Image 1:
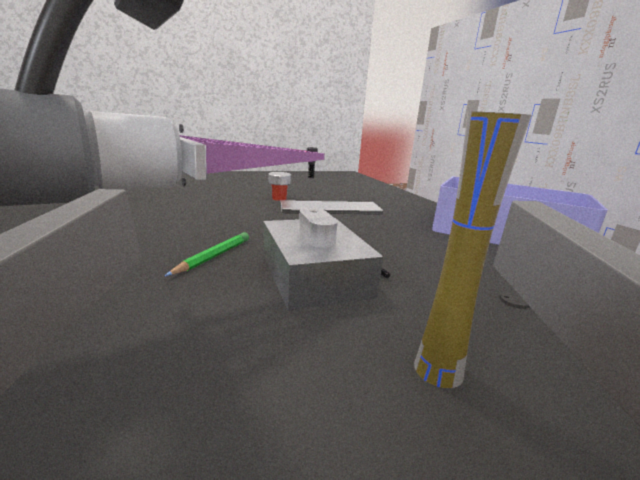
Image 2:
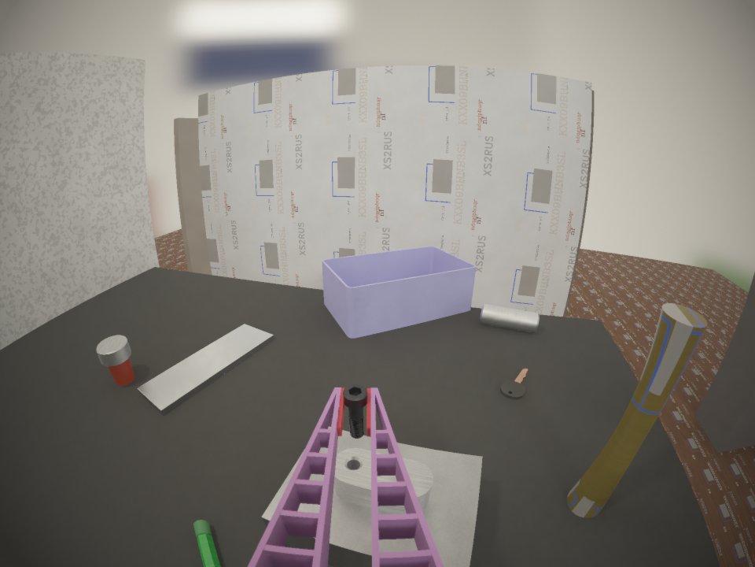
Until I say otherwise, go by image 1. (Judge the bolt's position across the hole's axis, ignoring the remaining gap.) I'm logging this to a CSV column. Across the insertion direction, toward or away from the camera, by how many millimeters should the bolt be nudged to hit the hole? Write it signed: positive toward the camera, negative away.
-6
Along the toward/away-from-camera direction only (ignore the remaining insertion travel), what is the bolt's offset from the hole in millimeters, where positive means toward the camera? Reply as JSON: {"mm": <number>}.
{"mm": 6}
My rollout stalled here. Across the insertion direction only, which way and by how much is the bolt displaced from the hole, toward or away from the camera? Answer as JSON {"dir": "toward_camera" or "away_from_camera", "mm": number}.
{"dir": "toward_camera", "mm": 6}
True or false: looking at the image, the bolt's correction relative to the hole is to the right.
True
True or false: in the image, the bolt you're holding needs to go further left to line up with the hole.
False
